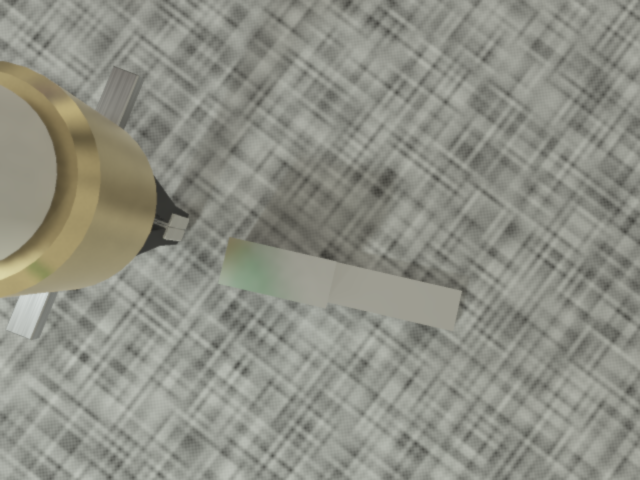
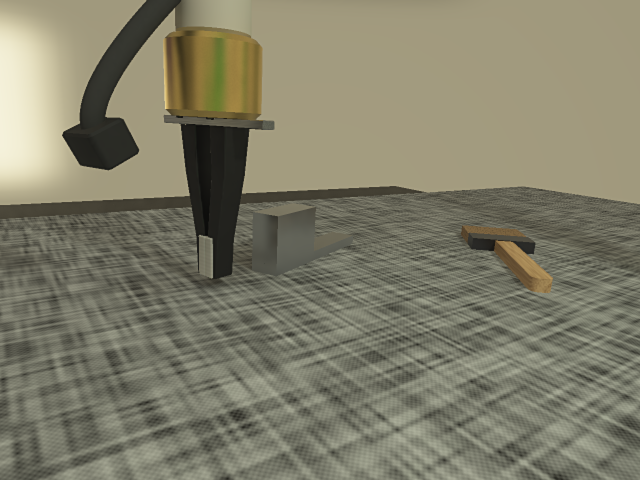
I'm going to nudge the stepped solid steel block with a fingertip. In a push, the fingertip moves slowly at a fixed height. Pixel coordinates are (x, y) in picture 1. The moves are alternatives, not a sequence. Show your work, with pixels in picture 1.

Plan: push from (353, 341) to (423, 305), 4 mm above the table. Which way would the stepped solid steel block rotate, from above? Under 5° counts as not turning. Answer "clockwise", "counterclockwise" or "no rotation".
Center of mass: (304, 276)
Looking along the push, its line passes 52 mm right of the center of mass.
Pushing on the right turns it counterclockwise.
Answer: counterclockwise

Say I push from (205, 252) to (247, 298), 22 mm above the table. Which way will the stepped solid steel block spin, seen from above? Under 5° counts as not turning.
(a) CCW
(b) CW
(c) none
Center of mass: (304, 276)
Looking along the push, its line passes 34 mm right of the center of mass.
Pushing on the right turns it counterclockwise.
Answer: a
